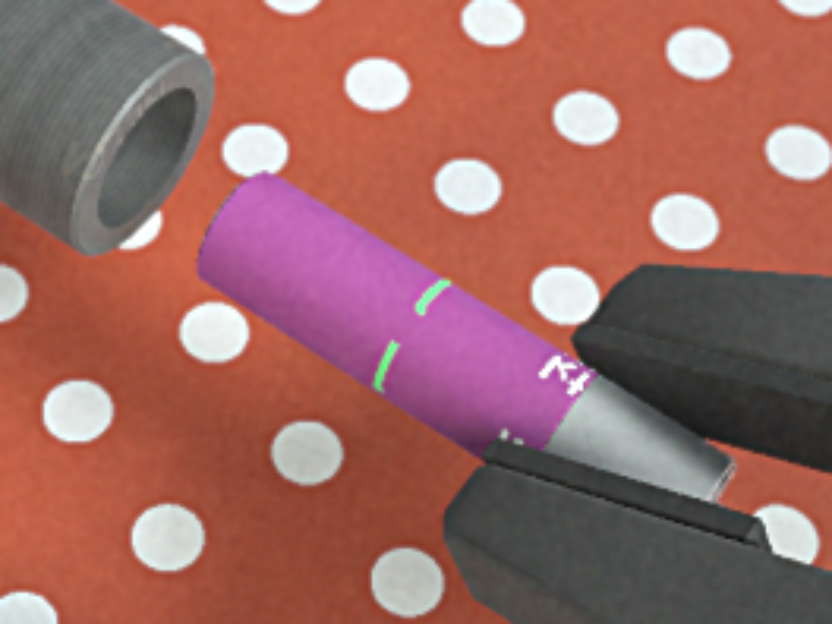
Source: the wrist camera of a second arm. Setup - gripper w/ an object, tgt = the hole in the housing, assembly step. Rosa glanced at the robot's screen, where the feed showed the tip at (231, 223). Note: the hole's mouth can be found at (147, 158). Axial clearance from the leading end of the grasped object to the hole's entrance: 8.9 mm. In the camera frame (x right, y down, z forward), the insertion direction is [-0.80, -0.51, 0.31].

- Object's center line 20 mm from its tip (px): (435, 351)
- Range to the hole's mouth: 16.2 cm
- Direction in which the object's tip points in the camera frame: [-0.80, -0.51, 0.31]
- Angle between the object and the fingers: 29 deg
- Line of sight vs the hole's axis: 69 deg
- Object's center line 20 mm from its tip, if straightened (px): (435, 351)
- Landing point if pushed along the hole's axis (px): (146, 169)
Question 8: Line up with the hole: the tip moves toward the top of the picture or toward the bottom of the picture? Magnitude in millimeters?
0.9 mm up
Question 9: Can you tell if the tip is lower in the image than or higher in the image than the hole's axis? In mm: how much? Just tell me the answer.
0.9 mm lower
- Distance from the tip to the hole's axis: 1.4 mm
